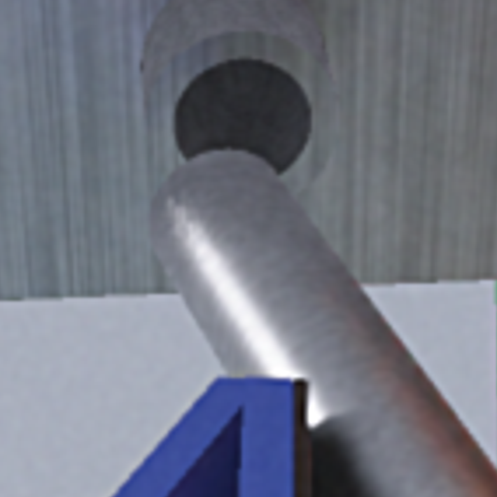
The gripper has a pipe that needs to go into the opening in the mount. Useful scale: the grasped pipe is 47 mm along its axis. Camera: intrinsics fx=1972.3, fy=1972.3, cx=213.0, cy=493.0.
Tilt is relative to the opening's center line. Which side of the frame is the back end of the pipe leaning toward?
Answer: Right

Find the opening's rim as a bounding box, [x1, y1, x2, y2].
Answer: [173, 58, 311, 186]

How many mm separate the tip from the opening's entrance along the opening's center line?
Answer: 10.5 mm

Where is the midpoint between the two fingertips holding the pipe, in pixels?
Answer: (453, 442)

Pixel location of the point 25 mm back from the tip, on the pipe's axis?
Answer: (373, 451)

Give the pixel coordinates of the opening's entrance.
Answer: (242, 123)

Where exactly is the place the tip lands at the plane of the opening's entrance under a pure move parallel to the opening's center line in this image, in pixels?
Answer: (208, 136)

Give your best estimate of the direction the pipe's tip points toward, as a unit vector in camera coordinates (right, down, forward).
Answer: [-0.29, -0.55, 0.79]

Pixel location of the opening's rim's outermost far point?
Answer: (250, 185)

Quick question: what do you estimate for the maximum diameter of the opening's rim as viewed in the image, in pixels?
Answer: 139 px

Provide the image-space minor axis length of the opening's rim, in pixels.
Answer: 127 px

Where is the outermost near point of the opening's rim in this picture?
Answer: (234, 59)

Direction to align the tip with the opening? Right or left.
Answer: right

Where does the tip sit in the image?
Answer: (218, 216)

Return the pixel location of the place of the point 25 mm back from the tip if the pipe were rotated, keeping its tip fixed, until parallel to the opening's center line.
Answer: (248, 470)
